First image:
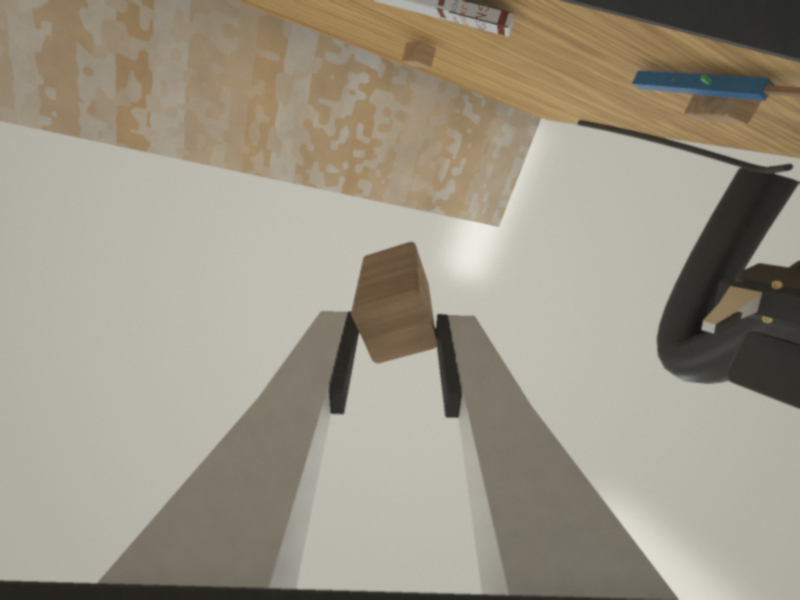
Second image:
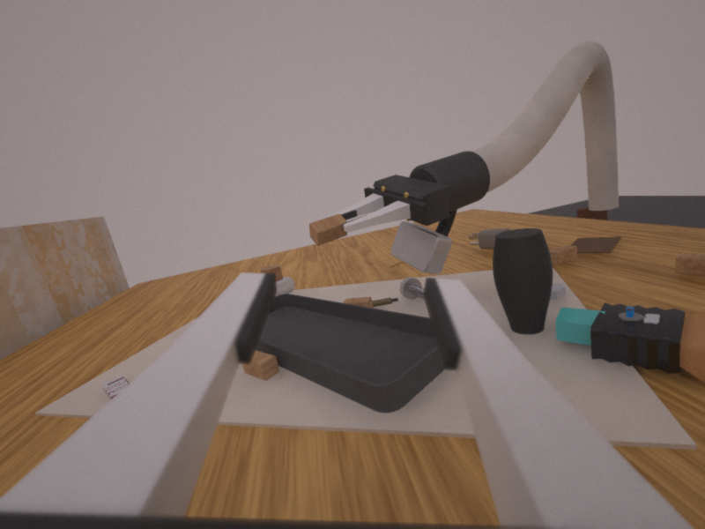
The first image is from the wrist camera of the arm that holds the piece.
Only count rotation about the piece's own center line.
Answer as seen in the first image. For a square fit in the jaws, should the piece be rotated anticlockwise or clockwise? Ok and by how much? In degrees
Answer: clockwise, 20°

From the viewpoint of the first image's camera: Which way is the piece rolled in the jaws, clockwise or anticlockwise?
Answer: anticlockwise

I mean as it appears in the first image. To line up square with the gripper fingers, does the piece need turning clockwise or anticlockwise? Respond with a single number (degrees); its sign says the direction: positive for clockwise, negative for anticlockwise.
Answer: 20
